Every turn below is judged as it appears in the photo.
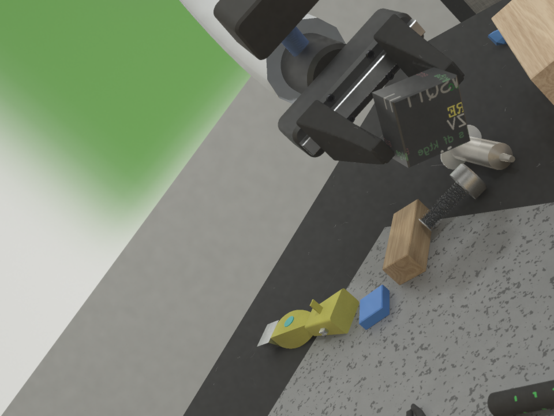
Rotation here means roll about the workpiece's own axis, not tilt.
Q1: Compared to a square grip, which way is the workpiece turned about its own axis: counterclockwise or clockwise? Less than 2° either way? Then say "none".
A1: clockwise
